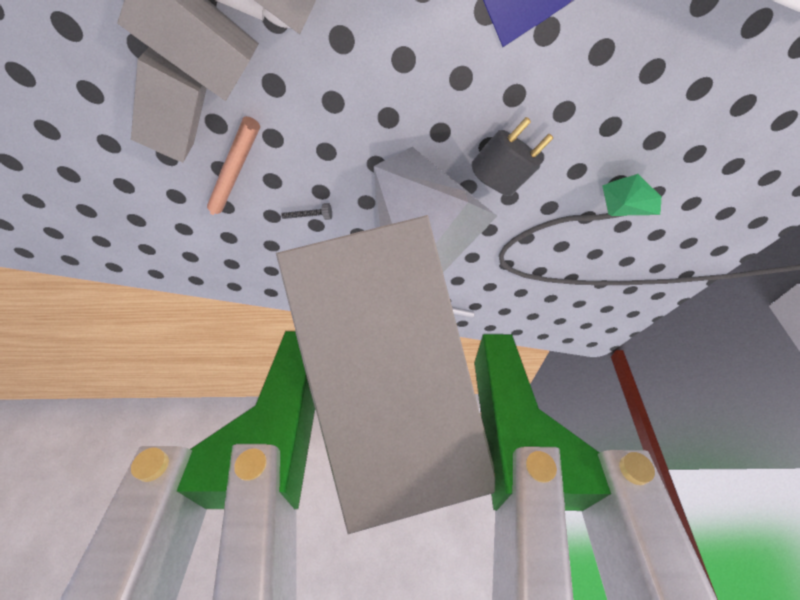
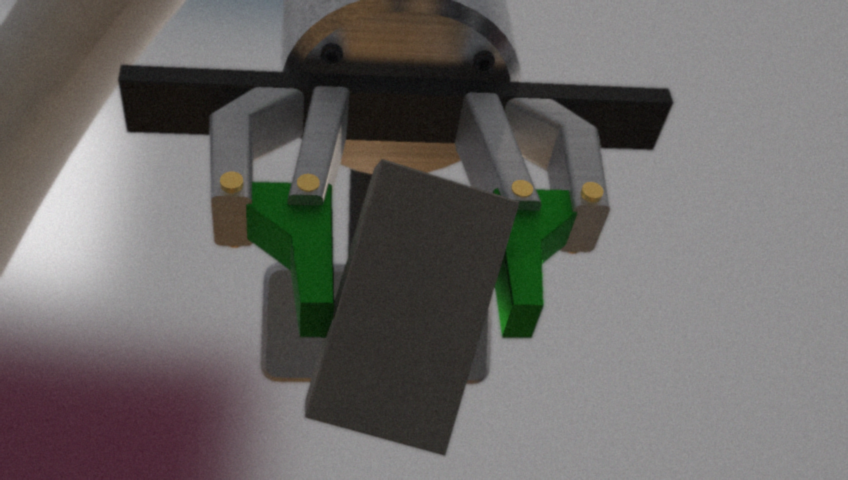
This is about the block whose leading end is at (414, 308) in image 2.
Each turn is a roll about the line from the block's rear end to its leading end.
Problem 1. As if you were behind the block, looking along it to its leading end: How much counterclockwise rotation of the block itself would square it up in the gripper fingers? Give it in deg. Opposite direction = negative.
-16
